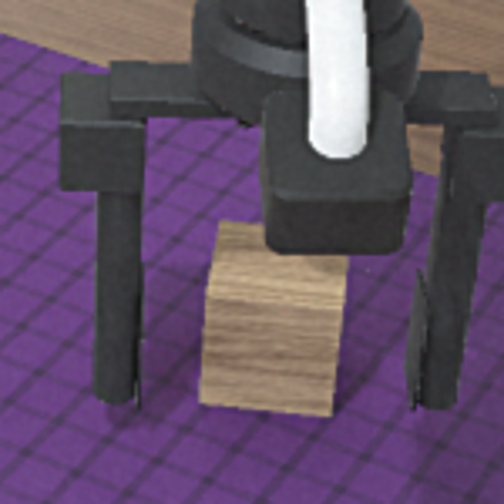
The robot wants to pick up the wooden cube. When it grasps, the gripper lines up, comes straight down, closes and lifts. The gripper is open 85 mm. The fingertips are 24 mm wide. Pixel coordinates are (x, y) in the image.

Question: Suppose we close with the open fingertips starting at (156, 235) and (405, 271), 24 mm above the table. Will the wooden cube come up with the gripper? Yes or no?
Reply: No
